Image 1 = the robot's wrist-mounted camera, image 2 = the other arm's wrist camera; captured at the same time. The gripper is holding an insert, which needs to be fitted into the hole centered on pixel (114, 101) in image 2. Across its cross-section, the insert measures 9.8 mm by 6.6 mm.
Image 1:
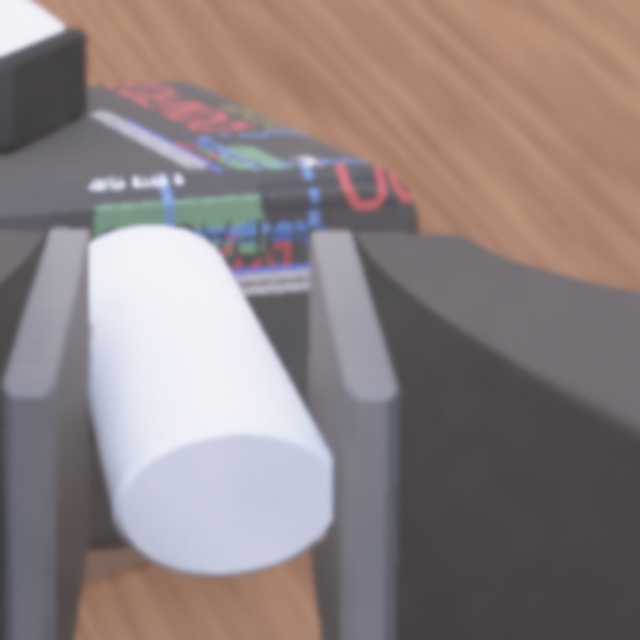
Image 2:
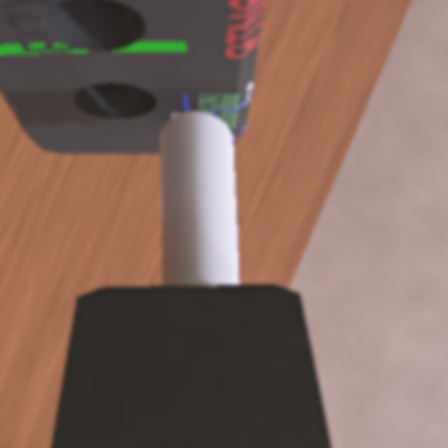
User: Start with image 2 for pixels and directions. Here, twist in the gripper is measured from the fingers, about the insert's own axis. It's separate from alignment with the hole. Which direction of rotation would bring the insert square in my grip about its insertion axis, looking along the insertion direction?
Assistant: Clockwise

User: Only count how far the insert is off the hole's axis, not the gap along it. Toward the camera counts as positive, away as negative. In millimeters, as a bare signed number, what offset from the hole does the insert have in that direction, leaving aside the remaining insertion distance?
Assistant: 1

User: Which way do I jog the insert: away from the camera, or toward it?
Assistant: away

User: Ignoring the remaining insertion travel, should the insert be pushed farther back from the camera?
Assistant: Yes.

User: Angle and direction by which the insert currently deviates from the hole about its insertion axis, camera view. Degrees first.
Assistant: 5° counterclockwise

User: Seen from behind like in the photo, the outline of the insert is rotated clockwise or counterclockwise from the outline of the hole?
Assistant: counterclockwise

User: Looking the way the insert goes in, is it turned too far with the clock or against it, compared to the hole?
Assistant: Against it

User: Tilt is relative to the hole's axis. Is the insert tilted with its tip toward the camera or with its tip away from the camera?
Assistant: It's tilted 15° with its tip away from the camera.

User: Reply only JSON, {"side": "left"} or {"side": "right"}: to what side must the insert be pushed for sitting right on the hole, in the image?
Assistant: {"side": "left"}
